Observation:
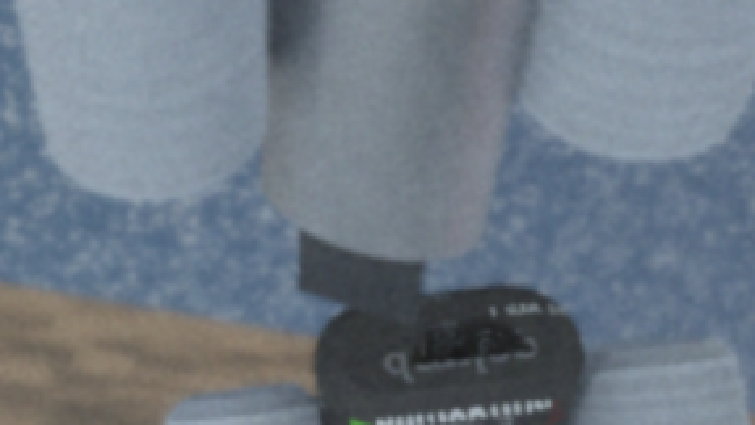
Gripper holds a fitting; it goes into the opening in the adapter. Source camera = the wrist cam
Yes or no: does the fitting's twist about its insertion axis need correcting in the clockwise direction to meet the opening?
No

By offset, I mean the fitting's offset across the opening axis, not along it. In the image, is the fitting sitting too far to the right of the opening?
No

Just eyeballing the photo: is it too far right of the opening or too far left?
It's too far left.

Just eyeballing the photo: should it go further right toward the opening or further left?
It should go further right.

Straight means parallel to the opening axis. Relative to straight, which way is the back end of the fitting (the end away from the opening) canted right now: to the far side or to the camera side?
Far side

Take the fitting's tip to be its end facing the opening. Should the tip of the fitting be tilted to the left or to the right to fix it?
The tip should be tilted to the right.

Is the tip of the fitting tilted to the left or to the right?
The tip is tilted to the left.

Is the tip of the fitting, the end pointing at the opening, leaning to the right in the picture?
No

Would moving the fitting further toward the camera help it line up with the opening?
No

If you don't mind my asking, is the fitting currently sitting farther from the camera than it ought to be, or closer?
closer

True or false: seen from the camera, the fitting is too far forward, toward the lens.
True
